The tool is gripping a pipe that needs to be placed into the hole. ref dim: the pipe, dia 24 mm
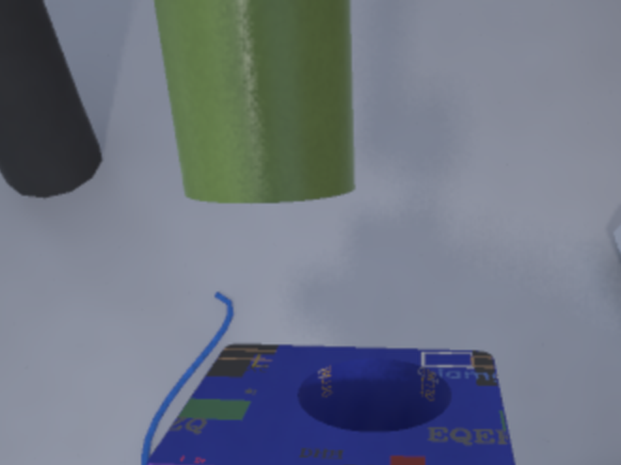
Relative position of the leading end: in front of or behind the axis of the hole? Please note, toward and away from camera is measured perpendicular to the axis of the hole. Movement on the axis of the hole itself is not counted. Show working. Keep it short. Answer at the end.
Leading end at (271, 189), hole at (374, 391)
Gap along the axis ≈ 28.6 mm
Pushed straight in, it lands at (287, 371)
Its miss has a component of 23.5 px away from the viewer
Scale that way ≈ 2.82 px/mm
Offset = 23.5 / 2.82 = 8.3 mm
Final answer: Behind
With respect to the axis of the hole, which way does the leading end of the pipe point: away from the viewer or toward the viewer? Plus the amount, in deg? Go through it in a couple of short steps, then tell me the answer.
If it were straight, the pipe would be seen about 80° from end-on
It's seen about 83° from end-on
Its back end leans 83 - 80 = 3° away from the viewer, so its leading end points toward the viewer
Final answer: 3 degrees toward
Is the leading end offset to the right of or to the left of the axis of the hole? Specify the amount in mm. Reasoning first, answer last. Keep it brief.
Leading end at (271, 189), hole at (374, 391)
Gap along the axis ≈ 28.6 mm
Pushed straight in, it lands at (287, 371)
Its miss has a component of 86.2 px to the left
Scale that way ≈ 6.12 px/mm
Offset = 86.2 / 6.12 = 14.1 mm
Final answer: 14.1 mm left
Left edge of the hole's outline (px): (297, 394)
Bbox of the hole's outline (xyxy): [297, 358, 451, 432]
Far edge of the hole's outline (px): (368, 358)
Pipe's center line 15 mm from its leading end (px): (259, 65)
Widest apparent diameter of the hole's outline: 154 px
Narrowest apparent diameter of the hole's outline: 73 px
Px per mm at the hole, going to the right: 6.3
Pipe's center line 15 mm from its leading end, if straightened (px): (260, 65)
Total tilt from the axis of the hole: 3 degrees
